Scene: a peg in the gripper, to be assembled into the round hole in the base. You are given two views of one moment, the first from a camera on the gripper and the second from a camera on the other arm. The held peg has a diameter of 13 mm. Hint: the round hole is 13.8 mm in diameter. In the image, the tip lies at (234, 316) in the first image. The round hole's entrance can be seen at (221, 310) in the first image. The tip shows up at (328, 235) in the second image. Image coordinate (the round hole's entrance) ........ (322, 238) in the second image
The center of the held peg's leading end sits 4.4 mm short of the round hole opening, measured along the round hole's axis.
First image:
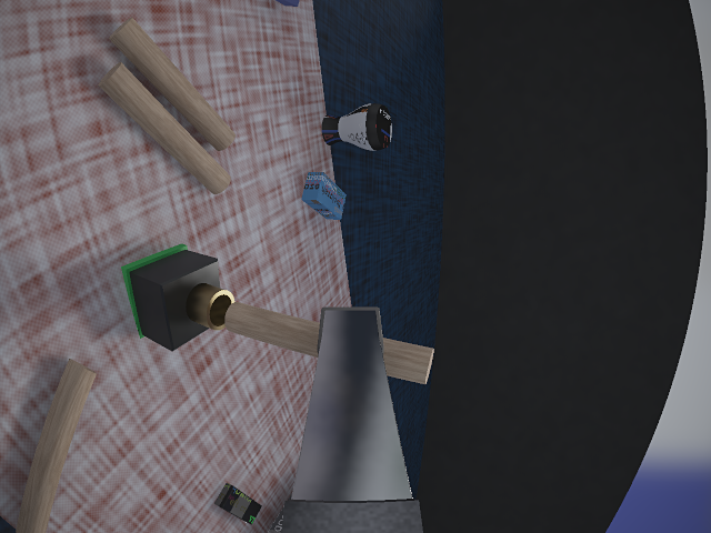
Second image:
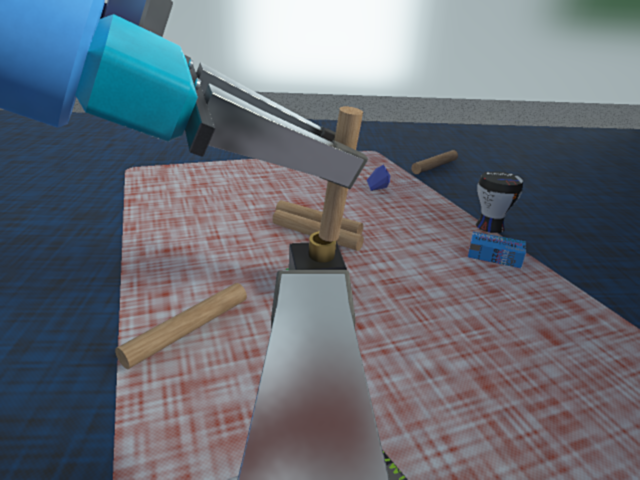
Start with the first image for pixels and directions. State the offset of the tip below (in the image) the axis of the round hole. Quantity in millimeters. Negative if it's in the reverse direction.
0.6
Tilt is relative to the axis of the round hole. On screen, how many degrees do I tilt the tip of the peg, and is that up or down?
3.4°, up
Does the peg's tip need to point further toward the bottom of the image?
No
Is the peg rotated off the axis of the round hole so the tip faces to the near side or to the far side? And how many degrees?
3.4° to the near side
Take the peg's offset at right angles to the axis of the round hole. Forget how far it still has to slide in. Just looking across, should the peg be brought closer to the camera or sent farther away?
closer
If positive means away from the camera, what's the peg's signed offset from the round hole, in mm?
+4.3 mm
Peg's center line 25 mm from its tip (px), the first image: (284, 331)
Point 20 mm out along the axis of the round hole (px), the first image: (257, 324)
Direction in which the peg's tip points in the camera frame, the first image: [-0.94, -0.17, 0.30]
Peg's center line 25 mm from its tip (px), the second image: (334, 201)
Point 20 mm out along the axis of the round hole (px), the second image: (324, 212)
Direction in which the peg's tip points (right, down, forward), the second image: [-0.15, 0.83, 0.55]
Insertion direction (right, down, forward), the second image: [-0.07, 0.82, 0.57]
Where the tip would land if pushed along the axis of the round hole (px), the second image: (328, 241)
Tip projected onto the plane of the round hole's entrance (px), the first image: (226, 314)
